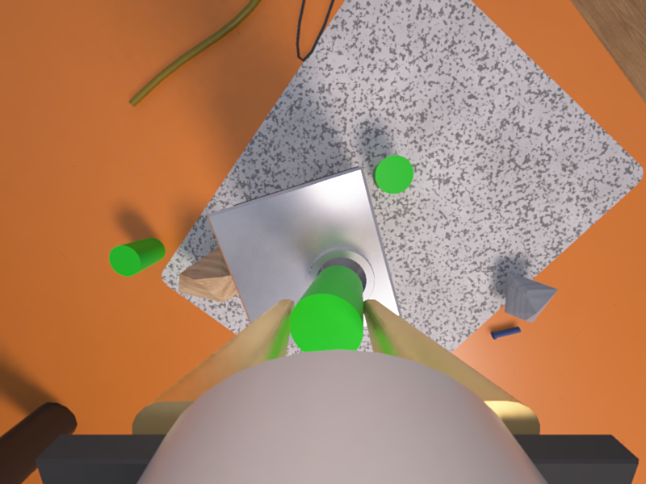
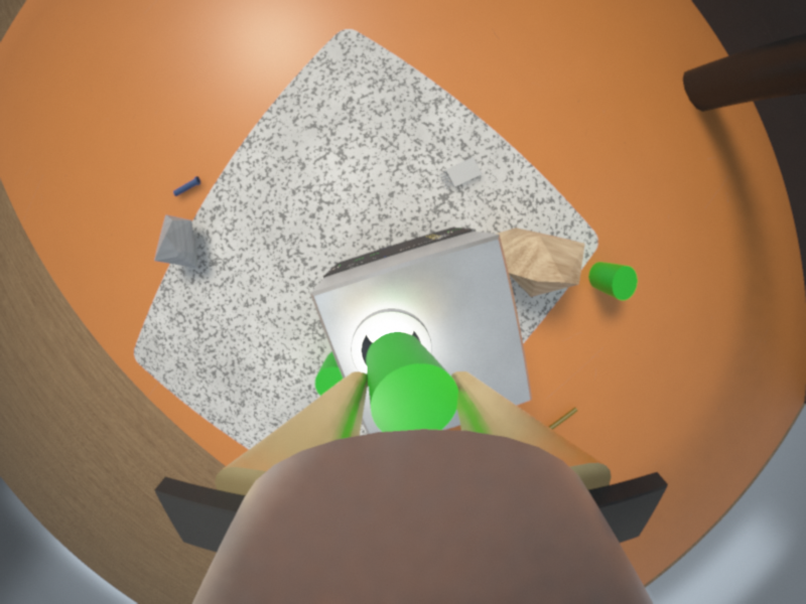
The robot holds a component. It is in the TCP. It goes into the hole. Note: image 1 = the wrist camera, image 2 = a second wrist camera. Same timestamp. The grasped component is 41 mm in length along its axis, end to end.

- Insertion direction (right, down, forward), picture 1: [0.06, -0.24, 0.97]
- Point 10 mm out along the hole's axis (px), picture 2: x=392, y=358
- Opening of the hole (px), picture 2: x=391, y=350
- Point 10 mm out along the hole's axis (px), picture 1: x=341, y=288
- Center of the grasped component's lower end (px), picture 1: x=338, y=288
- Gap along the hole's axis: 10.6 mm
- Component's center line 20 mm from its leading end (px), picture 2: x=404, y=378
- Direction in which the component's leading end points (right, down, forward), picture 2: [-0.19, -0.23, 0.96]
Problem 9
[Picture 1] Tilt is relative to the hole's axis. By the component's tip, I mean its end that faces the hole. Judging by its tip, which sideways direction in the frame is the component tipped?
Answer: Right
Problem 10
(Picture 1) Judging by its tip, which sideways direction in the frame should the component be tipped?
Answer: Left
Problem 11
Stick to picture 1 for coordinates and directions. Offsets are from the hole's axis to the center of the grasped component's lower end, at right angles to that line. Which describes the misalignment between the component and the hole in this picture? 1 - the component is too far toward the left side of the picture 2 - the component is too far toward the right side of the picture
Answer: 1
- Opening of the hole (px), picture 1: x=341, y=281
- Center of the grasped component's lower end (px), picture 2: x=395, y=359
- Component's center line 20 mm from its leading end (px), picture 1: x=333, y=304
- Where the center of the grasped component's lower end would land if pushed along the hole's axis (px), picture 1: x=338, y=281
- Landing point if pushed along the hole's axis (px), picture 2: x=394, y=350
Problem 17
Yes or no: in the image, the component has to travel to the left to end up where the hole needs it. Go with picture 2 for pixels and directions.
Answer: Yes
